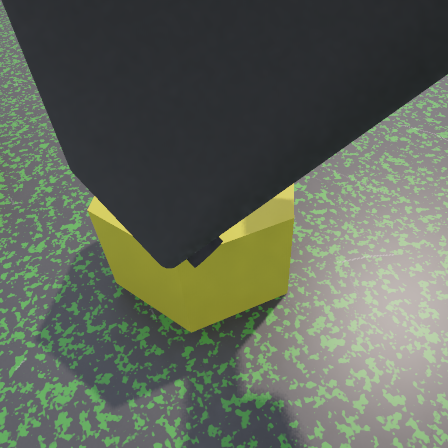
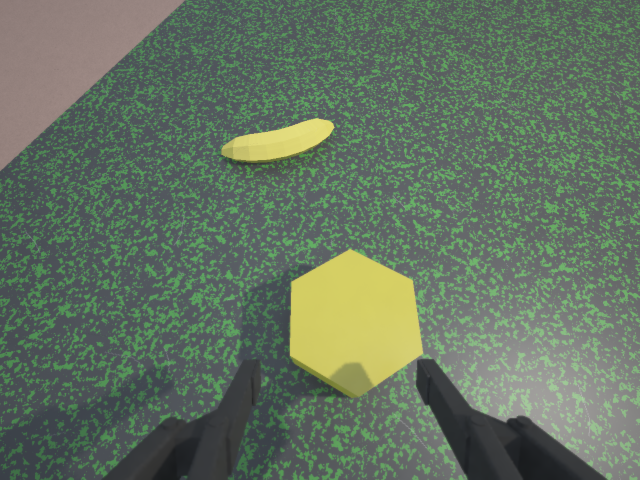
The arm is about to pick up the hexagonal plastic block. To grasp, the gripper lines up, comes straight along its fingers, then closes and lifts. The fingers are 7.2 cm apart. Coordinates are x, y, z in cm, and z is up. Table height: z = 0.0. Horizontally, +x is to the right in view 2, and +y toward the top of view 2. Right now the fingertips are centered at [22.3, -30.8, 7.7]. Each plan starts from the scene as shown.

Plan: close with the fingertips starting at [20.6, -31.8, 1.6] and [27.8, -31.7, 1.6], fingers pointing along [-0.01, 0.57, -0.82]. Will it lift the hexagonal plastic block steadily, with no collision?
No

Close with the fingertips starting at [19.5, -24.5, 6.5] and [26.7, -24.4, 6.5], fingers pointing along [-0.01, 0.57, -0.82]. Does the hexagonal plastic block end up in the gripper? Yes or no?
No

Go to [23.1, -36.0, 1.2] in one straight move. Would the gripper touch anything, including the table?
No

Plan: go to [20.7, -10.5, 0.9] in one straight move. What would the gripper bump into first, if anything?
The banana

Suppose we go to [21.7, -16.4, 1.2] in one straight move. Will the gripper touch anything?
Yes.
